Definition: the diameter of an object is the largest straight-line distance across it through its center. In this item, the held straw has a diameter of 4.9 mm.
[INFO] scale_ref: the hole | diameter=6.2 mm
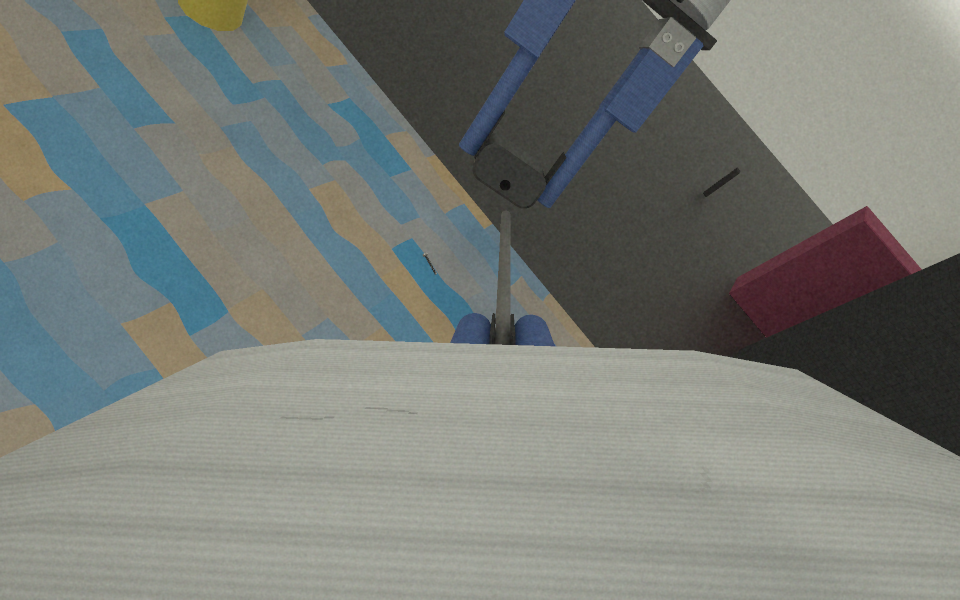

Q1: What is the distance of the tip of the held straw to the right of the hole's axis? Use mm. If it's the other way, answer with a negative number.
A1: 0.8

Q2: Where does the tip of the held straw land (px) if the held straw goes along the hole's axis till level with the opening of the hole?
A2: [506, 202]

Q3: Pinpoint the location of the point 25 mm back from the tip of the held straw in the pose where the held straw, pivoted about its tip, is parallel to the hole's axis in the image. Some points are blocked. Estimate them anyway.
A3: [505, 230]

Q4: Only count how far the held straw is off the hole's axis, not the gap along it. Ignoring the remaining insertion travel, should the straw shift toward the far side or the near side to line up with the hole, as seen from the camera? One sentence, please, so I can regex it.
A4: It should shift toward the near side.

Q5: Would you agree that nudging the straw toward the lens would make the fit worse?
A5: No

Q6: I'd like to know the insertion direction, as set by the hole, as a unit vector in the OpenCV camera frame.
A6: [0.05, -0.45, 0.89]

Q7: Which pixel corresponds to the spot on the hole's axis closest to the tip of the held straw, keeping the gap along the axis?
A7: [504, 196]

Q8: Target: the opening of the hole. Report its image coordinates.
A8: [505, 185]

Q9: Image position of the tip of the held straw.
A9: [505, 214]

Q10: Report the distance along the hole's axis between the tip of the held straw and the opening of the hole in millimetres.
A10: Hard to tell when looking along the axis: probably 11 to 42 mm. A look from the side would help.

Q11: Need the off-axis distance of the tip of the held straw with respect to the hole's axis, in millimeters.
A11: 10.0
